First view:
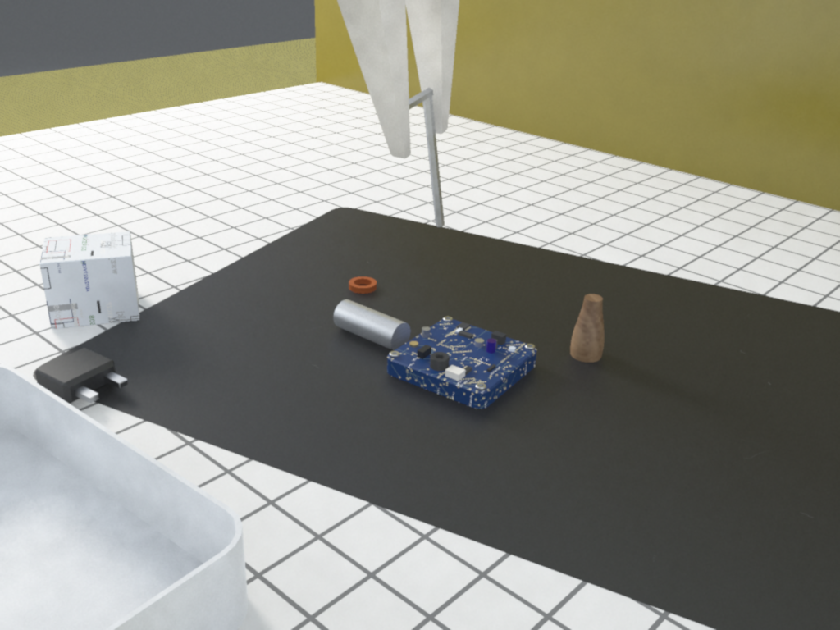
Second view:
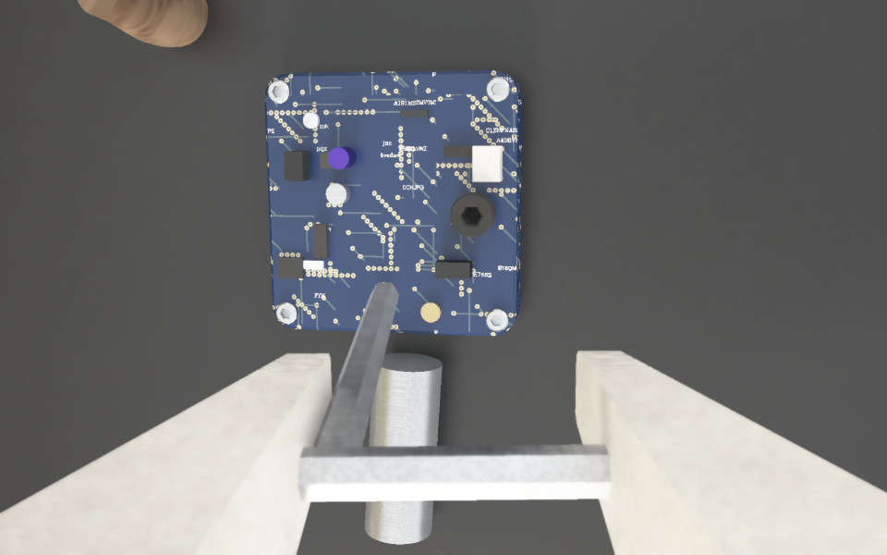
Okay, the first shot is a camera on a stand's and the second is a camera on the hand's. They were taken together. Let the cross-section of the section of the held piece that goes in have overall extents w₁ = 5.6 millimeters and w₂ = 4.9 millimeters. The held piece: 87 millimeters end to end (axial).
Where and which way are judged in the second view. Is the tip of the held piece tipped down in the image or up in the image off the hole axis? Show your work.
Tip at (384, 294)
50 mm back along its center line: (360, 373)
If it were straight, that would be at (297, 358)
The difference has a component of 13.7 px down in the image
At about 6.79 px/mm, that's 13.7 / 6.79 = 2.0 mm
Its rear end leans asin(2.0 / 50) = 2° that way, so its tip points up in the image
Answer: up
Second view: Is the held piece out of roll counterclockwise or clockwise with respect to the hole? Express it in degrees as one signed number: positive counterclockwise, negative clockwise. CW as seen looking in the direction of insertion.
0
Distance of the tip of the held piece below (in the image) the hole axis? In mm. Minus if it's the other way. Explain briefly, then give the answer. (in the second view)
Tip at (384, 294), hole at (471, 216)
Gap along the axis ≈ 89.5 mm
Pushed straight in, it lands at (462, 237)
Its miss has a component of 21.9 px down in the image
Scale that way ≈ 3.43 px/mm
Offset = 21.9 / 3.43 = 6.4 mm
Answer: 6.4
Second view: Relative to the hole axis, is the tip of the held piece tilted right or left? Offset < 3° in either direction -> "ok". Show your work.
Tip at (384, 294)
50 mm back along its center line: (360, 373)
If it were straight, that would be at (297, 358)
The difference has a component of 60.6 px right
At about 6.72 px/mm, that's 60.6 / 6.72 = 9.0 mm
Its rear end leans asin(9.0 / 50) = 10° that way, so its tip points left
Answer: left
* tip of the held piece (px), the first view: (440, 225)
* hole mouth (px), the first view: (439, 356)
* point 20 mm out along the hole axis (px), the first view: (441, 329)
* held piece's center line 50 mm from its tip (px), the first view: (432, 150)
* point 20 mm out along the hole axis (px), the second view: (459, 223)
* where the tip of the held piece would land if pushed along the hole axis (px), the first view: (434, 351)
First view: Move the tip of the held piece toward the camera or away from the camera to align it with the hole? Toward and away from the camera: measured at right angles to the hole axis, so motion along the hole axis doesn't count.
toward
